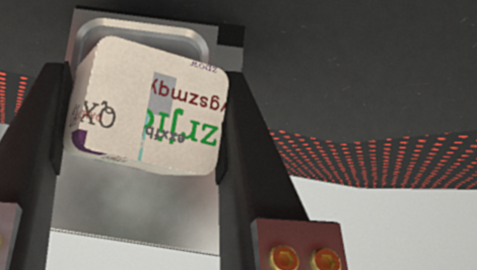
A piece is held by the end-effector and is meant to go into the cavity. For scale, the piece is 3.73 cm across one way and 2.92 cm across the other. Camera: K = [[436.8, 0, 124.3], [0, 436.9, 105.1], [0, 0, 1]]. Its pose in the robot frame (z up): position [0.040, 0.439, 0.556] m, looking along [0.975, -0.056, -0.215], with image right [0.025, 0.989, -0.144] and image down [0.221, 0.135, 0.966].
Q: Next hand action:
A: Swing the piece's tail end 19° to the left and 4° toward the top of the picture, pivoting on its leading end. Turn it 3° anticlockwise, as seen from its tail end. Shift the piece 0.0032 m to the right and 0.0187 m toward the top of the picture. Then guide it straight in.

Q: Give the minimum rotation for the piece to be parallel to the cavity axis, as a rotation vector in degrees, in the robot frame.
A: [0, -1, 19]

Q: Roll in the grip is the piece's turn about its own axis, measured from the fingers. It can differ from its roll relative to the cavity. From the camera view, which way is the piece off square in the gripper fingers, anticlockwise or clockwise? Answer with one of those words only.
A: clockwise

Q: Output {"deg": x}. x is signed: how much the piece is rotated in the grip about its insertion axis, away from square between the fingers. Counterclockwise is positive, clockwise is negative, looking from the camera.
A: {"deg": -8}

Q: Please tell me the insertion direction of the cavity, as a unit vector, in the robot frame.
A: [1.00, 0.00, 0.00]

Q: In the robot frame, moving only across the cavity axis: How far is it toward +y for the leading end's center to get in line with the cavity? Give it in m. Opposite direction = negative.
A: 0.0005
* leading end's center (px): x=127, y=118
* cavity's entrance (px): x=137, y=76
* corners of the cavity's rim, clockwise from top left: x=83, y=20, x=205, y=36, x=194, y=135, x=66, y=117
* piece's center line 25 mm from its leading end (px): x=157, y=106
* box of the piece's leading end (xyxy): [57, 57, 189, 177]
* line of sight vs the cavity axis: 17°
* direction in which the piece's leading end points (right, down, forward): [-0.30, 0.15, 0.94]
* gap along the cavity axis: 0.0176 m
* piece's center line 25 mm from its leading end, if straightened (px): x=125, y=99
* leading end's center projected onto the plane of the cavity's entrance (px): x=128, y=127
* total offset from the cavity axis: 0.0189 m
